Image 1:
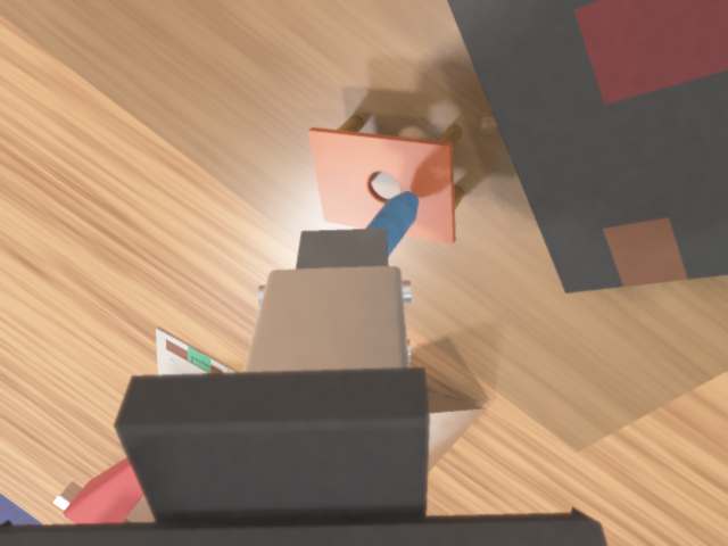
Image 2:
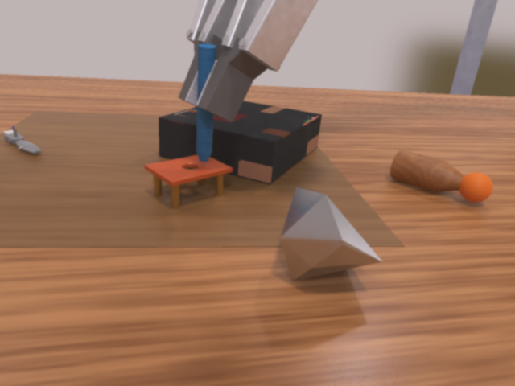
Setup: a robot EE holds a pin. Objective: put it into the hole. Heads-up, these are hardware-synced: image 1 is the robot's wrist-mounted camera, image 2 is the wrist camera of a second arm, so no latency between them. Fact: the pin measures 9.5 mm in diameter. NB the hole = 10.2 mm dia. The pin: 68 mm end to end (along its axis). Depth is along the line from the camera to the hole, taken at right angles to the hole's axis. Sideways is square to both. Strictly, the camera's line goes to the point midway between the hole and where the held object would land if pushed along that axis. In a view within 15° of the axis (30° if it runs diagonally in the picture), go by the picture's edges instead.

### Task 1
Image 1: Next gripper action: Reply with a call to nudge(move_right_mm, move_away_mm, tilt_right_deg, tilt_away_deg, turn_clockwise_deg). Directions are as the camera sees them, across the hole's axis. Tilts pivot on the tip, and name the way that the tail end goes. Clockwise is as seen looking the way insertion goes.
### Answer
nudge(-7.9, 5.2, 0, -8, 0)
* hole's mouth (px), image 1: (383, 187)
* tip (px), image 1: (410, 199)
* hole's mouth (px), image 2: (190, 166)
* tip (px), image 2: (203, 159)
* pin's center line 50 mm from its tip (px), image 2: (206, 79)
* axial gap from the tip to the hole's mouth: 2.8 mm
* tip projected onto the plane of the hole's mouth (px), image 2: (203, 164)
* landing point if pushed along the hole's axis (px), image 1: (413, 194)
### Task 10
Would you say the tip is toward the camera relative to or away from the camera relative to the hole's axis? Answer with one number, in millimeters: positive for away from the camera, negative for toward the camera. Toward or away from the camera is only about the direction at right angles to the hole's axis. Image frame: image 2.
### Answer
+4.8
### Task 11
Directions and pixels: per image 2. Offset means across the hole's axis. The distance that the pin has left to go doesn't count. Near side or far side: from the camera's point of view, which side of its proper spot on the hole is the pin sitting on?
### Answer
Far side
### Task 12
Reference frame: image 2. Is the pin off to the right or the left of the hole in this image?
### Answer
The right
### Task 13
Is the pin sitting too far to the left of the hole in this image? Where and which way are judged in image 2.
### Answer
No
